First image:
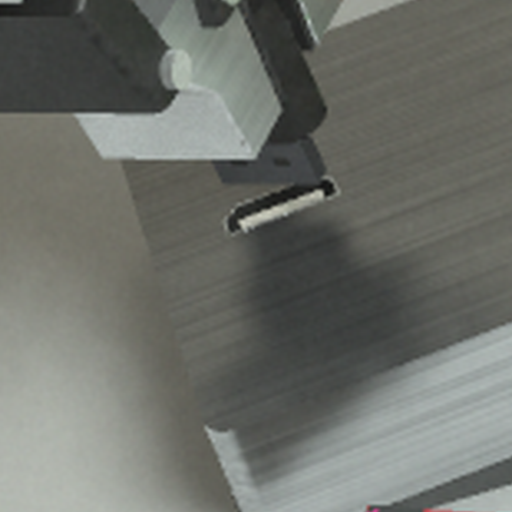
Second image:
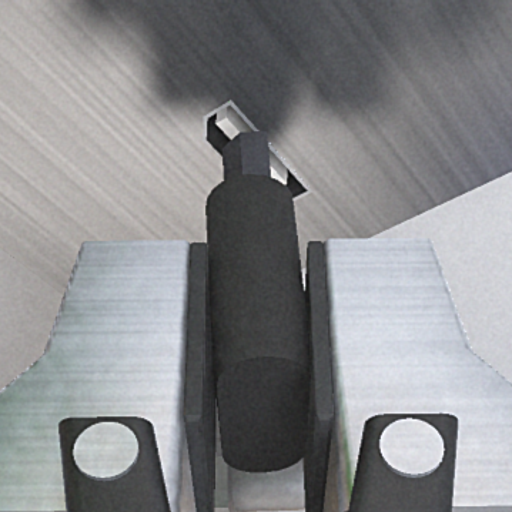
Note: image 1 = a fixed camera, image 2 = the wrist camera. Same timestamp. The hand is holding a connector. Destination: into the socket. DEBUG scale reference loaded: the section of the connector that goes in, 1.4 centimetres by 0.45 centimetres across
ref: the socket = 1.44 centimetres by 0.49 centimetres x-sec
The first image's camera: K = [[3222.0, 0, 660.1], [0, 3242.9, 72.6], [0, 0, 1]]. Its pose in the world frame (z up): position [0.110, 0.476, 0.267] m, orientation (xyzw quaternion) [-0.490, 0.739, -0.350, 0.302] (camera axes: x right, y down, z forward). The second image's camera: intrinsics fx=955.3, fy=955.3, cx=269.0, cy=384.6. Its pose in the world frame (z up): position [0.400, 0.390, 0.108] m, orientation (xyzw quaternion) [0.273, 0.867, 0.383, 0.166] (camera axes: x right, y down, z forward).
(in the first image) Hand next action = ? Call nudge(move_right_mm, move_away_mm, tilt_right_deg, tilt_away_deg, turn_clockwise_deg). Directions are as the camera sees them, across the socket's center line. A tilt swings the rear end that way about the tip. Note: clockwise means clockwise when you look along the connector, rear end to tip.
nudge(-1.1, -0.1, 4, 3, -36)
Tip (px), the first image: [277, 173]
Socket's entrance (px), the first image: [279, 203]
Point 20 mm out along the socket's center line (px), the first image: [234, 81]
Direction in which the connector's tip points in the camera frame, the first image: [0.26, 0.72, 0.64]
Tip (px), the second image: [245, 182]
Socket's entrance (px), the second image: [252, 159]
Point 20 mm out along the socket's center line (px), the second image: [247, 299]
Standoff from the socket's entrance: 4.5 mm
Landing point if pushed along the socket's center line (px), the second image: [246, 153]
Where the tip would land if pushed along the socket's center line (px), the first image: [287, 199]

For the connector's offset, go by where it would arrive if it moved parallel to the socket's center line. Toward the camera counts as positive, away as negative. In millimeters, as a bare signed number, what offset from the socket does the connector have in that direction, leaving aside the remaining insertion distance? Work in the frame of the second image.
0.8

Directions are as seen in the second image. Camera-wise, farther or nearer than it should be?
Nearer
